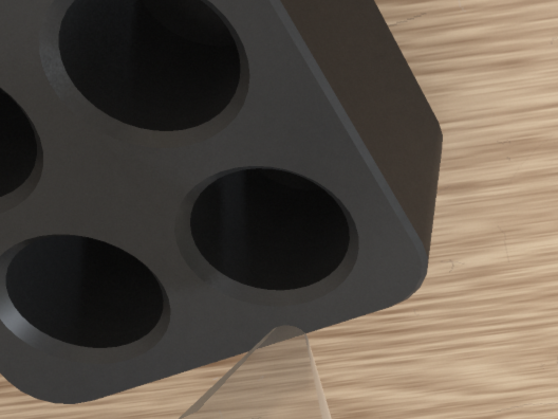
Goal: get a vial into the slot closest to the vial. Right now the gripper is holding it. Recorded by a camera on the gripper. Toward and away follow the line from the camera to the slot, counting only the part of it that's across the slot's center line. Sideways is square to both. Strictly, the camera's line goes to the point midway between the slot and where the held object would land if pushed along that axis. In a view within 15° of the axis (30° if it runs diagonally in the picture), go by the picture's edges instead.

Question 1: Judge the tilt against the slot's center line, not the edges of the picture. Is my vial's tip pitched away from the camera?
Yes.

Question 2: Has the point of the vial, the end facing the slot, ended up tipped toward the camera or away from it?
Away from it

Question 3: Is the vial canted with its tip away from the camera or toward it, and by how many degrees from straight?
Tip away from the camera, 2°

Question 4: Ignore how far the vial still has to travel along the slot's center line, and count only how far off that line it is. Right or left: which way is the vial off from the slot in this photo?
It's off to the right.

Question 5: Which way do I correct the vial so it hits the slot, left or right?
left

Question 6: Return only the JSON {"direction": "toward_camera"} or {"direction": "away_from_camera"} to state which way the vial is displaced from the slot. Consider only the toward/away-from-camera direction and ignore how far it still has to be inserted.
{"direction": "away_from_camera"}

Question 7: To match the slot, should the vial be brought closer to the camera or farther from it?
Closer

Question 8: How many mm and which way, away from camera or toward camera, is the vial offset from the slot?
8 mm away from the camera.
